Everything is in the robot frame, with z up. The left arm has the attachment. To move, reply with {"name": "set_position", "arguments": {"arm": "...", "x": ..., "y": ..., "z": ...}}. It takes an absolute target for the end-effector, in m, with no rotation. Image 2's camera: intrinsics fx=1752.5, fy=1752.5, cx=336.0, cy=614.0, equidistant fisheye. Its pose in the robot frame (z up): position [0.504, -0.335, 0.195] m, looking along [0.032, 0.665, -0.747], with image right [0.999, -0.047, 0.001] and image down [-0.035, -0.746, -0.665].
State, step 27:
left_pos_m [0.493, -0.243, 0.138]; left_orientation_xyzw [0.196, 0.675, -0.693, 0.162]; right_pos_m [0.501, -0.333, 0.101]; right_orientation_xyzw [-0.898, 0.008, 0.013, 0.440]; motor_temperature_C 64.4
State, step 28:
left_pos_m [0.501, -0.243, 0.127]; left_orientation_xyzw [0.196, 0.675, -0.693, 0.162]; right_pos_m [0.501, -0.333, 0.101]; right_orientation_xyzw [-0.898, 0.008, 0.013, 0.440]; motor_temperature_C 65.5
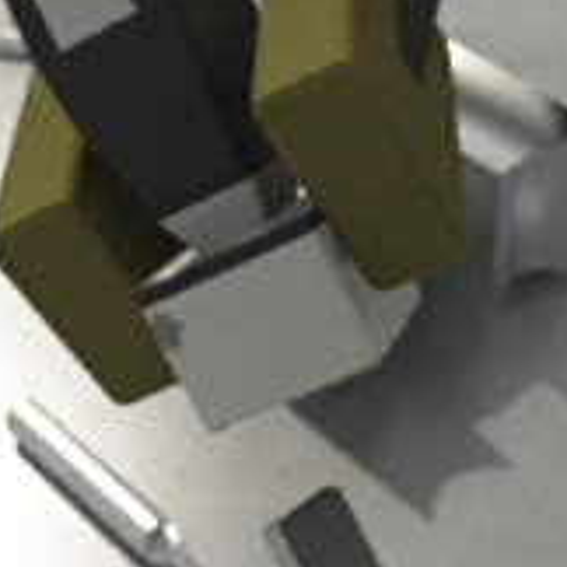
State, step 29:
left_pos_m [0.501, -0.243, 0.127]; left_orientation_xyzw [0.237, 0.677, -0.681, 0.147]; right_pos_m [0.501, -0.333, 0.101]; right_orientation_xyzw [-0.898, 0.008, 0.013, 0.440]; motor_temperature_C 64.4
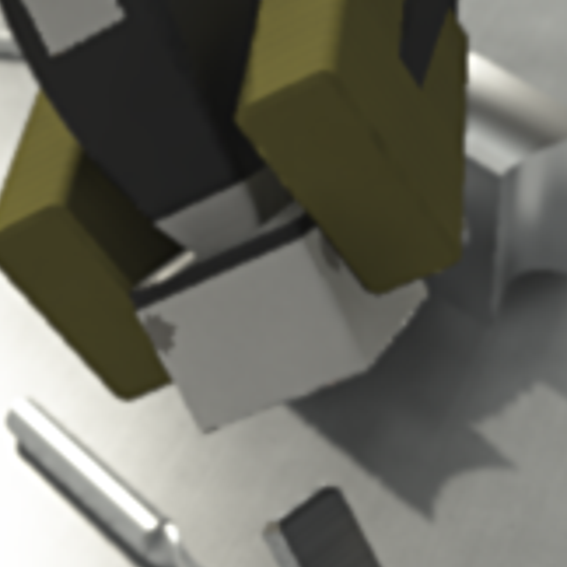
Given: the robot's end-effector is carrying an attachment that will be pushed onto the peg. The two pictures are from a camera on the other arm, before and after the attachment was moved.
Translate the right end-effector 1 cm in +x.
{"name": "set_position", "arguments": {"arm": "right", "x": 0.511, "y": -0.333, "z": 0.101}}
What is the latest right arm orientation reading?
[-0.898, 0.008, 0.013, 0.440]
